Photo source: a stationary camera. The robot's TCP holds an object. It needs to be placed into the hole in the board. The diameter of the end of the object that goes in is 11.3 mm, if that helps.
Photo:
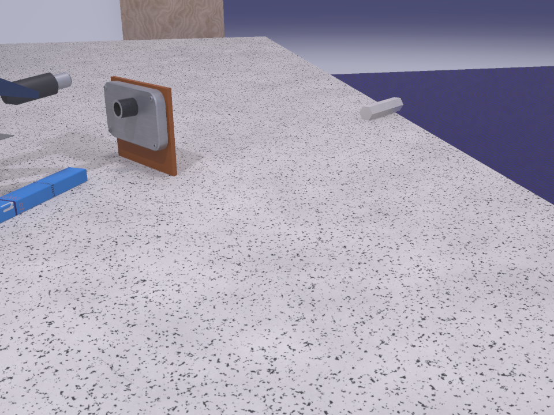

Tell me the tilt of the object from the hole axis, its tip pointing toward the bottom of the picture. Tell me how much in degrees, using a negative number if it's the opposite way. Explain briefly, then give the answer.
Tip at (69, 78)
50 mm back along its center line: (6, 95)
If it were straight, that would be at (2, 86)
The difference has a component of 9.2 px toward the bottom of the picture
At about 1.45 px/mm, that's 9.2 / 1.45 = 6.3 mm
Its tail end leans asin(6.3 / 50) = 7° that way, so its tip points toward the top of the picture
Final answer: -7
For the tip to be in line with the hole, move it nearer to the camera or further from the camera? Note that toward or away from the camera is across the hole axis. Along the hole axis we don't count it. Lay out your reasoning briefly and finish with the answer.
Tip at (69, 78), hole at (117, 109)
Gap along the axis ≈ 38.8 mm
Pushed straight in, it lands at (114, 73)
Its miss has a component of 4.4 px nearer to the camera
Scale that way ≈ 0.59 px/mm
Offset = 4.4 / 0.59 = 7.5 mm
Final answer: Further
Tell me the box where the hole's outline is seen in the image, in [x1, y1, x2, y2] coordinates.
[113, 102, 121, 116]
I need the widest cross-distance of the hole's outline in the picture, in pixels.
14
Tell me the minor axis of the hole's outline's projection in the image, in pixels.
7
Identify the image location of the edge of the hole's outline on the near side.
(120, 108)
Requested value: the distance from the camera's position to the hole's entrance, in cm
53.8 cm
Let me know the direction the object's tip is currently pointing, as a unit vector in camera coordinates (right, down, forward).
[0.70, -0.37, 0.62]
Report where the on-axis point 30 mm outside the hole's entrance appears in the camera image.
(83, 114)
